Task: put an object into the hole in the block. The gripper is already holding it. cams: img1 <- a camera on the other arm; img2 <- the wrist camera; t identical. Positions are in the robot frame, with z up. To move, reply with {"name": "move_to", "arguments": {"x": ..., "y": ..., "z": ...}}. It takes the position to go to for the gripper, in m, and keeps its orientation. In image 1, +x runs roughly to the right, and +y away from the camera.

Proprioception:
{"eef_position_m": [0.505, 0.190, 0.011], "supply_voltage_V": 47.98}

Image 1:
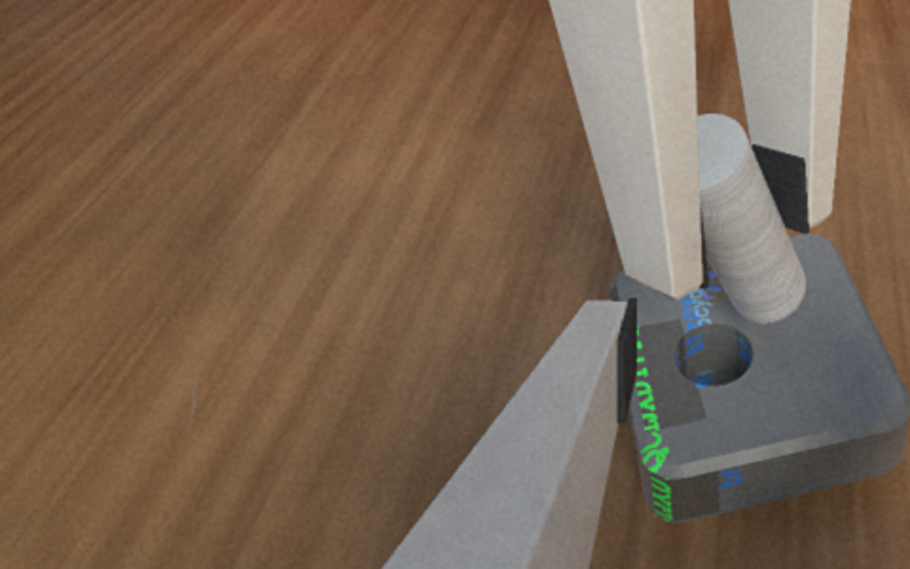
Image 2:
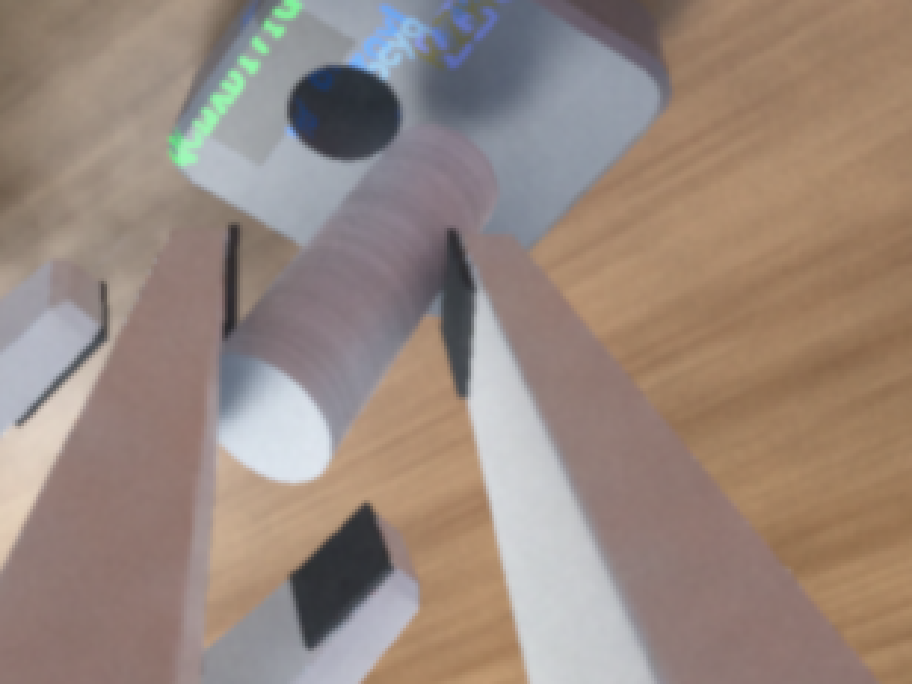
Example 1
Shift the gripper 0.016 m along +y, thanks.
{"name": "move_to", "arguments": {"x": 0.505, "y": 0.206, "z": 0.011}}
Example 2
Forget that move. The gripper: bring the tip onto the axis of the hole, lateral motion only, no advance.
{"name": "move_to", "arguments": {"x": 0.493, "y": 0.182, "z": 0.011}}
